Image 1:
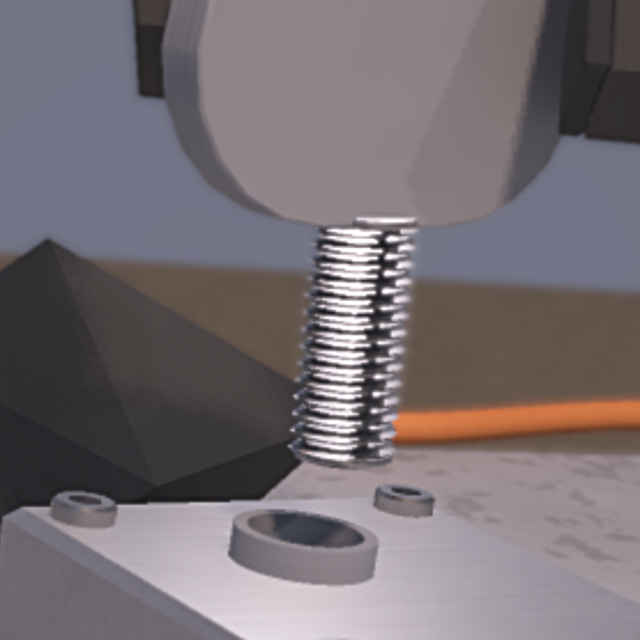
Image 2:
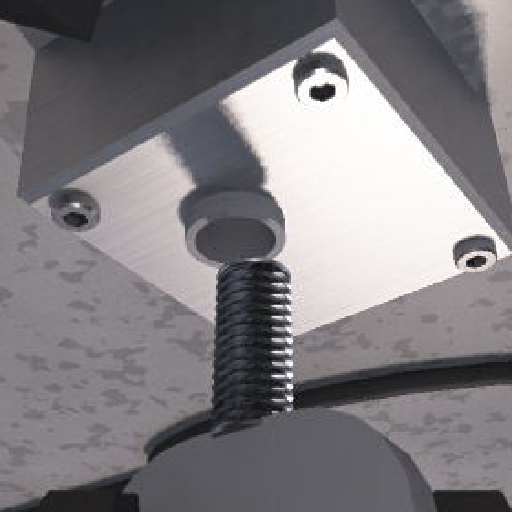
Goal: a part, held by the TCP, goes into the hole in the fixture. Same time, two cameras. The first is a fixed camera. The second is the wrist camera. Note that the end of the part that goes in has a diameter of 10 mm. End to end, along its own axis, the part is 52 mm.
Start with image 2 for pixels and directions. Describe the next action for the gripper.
Tilt the part's tail end 3° right, pivoting on its tip. Move the part 2 mm left and 2 mm away from the camera. Then push it straight in.
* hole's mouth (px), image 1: [306, 530]
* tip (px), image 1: [341, 457]
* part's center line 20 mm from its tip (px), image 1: [362, 246]
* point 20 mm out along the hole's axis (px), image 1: [338, 321]
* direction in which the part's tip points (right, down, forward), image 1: [-0.10, 0.97, 0.21]
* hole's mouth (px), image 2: [235, 241]
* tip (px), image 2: [254, 275]
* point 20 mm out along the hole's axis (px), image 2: [240, 372]
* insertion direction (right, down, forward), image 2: [-0.05, -0.85, 0.52]
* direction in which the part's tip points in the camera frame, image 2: [0.00, -0.85, 0.52]
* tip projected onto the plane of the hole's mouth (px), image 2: [252, 232]
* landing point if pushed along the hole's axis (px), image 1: [330, 528]
